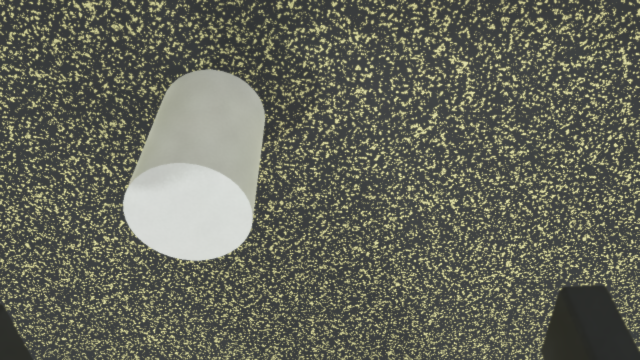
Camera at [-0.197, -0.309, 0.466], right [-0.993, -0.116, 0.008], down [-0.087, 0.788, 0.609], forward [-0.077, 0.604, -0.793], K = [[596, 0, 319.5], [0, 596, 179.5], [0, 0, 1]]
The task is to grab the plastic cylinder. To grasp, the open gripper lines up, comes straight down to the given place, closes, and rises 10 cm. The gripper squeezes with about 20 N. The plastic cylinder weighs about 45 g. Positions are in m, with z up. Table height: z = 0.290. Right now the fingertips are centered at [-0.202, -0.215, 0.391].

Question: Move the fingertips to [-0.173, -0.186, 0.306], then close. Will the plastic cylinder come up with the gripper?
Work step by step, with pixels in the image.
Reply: Open fingertips: [46, 179] and [355, 169]
Their height above the table: 0.016 m
Way in: clear.
The fingers overlap it by 0.036 m from their tips.
Width at the pads: 0.033 m
Once gripped, the pads press on it about 15° from head-on.
Weight: about 45 g
Center of mass: [202, 159], 0.012 m horizontally from the middle of where it's gripped
The pads can hold that.
Answer: Yes

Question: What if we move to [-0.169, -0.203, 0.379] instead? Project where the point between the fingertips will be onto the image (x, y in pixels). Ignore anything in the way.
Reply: [133, 312]

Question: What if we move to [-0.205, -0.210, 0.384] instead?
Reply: [299, 319]

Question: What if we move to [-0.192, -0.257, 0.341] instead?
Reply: [266, 18]

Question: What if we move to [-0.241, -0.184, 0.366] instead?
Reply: [425, 337]
